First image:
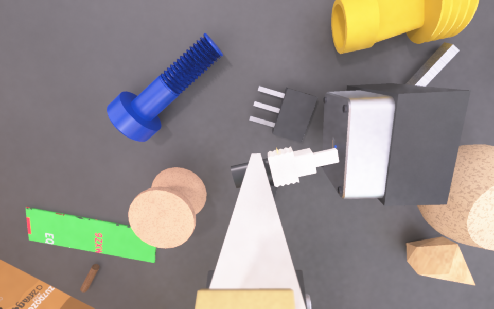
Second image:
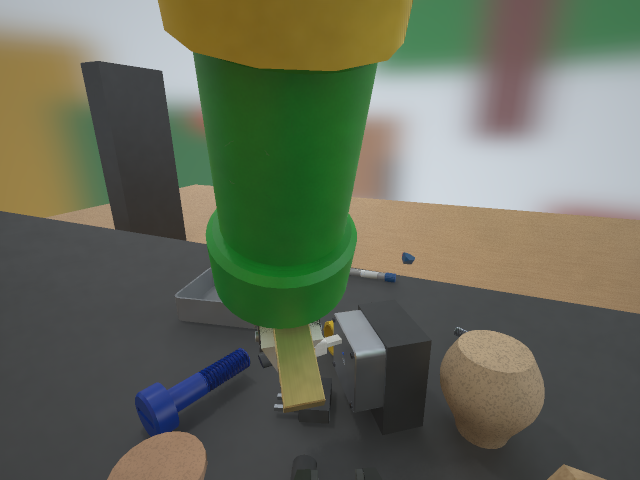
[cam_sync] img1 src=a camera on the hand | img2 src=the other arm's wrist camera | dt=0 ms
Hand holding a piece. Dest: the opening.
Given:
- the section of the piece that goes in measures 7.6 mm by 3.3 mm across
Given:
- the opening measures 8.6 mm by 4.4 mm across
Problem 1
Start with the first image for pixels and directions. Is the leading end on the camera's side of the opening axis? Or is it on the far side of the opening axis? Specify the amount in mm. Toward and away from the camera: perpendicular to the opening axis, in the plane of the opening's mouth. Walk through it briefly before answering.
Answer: The first image: leading end at [337, 155], opening at [333, 144]
The second image: leading end at [339, 338], opening at [343, 358]
Let g be the gap along the axis, d the offset away from the first image's camera, and s the offset downward in the first image
s ≈ 6.4 mm
In the first image it looks -1.8 mm out along the axis: 0.96 g + 0.26 d - 0.01 s = -1.8
In the second image it looks -14.8 mm across the axis (down is positive): 0.93 d + 0.36 s = -14.8
Solving: g = 3.2 mm, d = -18.4 mm
Answer: Camera's side, 18.4 mm
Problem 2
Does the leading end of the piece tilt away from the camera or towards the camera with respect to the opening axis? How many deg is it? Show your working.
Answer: If it were straight, the piece would be seen about 74° from end-on
It's seen about 78° from end-on
Its back end leans 78 - 74 = 4° away from the camera, so its leading end points towards the camera
Answer: Towards, 4°
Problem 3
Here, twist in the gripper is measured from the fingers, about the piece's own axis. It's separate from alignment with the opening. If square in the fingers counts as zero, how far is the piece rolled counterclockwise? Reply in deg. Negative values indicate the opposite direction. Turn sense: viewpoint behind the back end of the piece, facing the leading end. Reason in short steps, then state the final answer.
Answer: Across its leading end, its midline runs from [336, 148] to [338, 161]
Square in the fingers, that would run from [337, 150] to [337, 159]
So it's rolled about 28° counterclockwise
Answer: +28
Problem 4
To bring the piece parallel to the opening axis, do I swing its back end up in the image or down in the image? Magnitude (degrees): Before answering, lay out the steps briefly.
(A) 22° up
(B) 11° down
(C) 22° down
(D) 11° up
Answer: Leading end at [337, 155]
50 mm back along its center line: [252, 173]
If it were straight, that would be at [249, 158]
The difference has a component of 15.8 px down in the image
At about 1.7 px/mm, that's 15.8 / 1.7 = 9.3 mm
Its back end leans asin(9.3 / 50) = 11° that way, so its leading end points up in the image
Answer: D
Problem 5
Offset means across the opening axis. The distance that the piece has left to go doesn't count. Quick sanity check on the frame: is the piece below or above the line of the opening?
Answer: Below
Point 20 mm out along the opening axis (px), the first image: [302, 145]
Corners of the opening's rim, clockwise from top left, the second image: [341, 353], [345, 360], [345, 364], [341, 357]
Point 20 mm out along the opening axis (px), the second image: [318, 363]
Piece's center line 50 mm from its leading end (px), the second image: [276, 356]
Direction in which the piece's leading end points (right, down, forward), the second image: [0.90, -0.14, 0.40]
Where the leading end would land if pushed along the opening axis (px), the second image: [343, 338]
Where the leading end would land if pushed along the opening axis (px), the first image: [342, 154]
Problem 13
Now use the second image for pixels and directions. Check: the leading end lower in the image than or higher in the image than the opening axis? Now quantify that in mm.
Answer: Higher, 15.2 mm
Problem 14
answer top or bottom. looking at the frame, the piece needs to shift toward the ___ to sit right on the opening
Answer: bottom
